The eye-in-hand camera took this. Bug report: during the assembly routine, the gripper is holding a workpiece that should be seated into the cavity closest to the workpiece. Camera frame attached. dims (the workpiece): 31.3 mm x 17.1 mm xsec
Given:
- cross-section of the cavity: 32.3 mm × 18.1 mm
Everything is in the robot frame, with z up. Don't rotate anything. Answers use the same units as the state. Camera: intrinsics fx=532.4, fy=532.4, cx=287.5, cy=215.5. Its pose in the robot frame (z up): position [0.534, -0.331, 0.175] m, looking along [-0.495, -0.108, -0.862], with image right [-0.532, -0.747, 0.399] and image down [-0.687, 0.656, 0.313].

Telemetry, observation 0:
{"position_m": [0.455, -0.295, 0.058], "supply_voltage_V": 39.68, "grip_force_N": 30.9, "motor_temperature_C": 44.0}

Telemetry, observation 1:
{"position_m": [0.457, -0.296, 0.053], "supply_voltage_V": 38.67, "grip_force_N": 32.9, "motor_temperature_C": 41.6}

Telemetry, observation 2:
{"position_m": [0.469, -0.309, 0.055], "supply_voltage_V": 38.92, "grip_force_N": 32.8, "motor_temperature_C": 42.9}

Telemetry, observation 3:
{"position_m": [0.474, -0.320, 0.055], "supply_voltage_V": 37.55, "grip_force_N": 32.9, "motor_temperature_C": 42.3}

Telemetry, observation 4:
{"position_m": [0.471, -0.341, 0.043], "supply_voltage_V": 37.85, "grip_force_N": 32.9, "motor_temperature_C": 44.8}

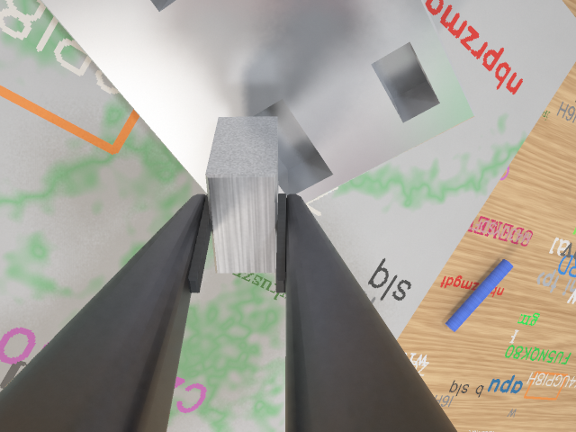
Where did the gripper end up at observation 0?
[0.455, -0.295, 0.058]
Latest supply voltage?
37.85 V
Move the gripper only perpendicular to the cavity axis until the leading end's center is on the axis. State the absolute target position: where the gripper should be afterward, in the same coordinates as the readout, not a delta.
[0.463, -0.348, 0.047]
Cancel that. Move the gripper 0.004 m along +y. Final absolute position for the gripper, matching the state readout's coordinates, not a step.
[0.471, -0.337, 0.043]
